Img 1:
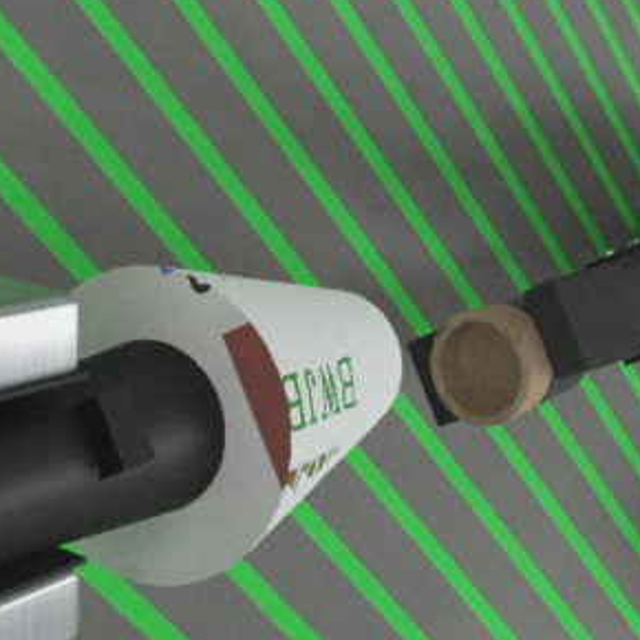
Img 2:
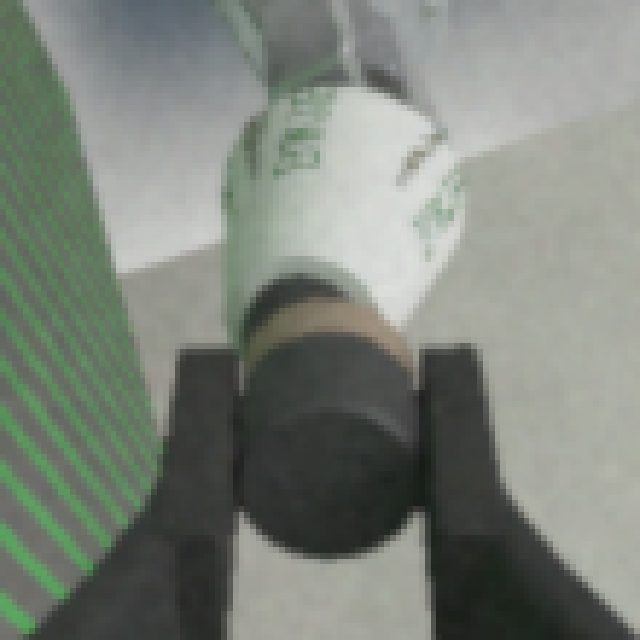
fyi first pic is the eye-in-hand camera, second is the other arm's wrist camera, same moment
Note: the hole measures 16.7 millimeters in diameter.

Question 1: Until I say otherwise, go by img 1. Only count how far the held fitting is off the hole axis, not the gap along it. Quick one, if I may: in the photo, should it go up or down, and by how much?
Down, 9.0 mm
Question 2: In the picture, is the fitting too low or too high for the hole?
It's too high in the picture.
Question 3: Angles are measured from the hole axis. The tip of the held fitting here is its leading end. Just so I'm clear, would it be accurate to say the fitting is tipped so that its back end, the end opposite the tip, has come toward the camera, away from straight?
Yes
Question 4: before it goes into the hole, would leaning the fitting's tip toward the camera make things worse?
no
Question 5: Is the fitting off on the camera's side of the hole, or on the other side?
the other side
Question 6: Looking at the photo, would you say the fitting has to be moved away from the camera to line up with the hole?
No
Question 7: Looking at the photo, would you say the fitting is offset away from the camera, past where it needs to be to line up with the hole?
Yes
